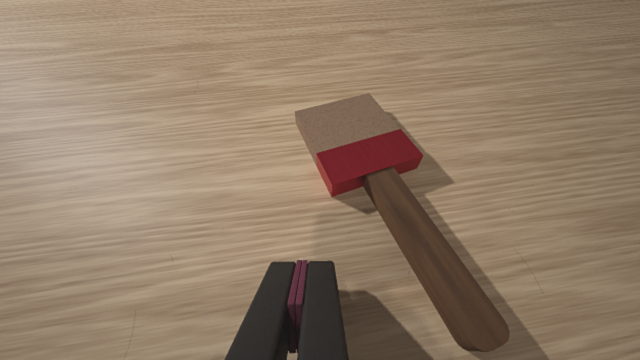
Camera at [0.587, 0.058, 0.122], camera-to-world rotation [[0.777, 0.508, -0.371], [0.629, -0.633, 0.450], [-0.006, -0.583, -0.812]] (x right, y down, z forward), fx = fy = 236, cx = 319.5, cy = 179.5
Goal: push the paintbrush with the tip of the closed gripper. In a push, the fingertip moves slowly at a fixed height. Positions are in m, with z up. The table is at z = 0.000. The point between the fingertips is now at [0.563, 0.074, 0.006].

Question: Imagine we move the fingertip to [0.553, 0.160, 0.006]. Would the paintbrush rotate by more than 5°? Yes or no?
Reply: No

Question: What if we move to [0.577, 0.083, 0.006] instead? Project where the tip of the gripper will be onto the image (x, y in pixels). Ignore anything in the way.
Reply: [338, 281]

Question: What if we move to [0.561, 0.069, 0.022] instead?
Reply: [286, 274]
